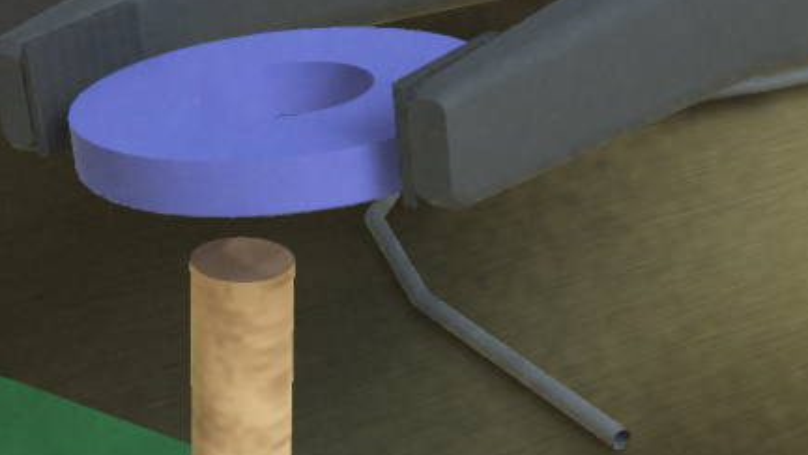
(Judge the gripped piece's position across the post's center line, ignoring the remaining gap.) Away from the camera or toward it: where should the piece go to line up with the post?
Away from it
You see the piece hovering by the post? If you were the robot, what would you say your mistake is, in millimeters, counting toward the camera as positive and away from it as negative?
+4.0 mm
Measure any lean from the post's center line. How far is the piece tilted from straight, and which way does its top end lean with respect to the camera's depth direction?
5 degrees, top end away from the camera
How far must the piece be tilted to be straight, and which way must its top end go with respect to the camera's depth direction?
5 degrees, top end toward the camera
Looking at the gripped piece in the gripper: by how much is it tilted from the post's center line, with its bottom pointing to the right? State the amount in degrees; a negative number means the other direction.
7
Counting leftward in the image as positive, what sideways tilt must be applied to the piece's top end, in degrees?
-7°
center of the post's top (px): (242, 259)
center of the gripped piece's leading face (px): (290, 141)
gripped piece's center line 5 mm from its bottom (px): (285, 101)
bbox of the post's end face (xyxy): [190, 237, 294, 282]
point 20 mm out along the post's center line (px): (243, 107)
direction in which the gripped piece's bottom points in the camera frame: [0.09, 0.90, 0.42]
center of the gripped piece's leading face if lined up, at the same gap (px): (243, 127)
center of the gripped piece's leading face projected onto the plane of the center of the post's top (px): (288, 274)
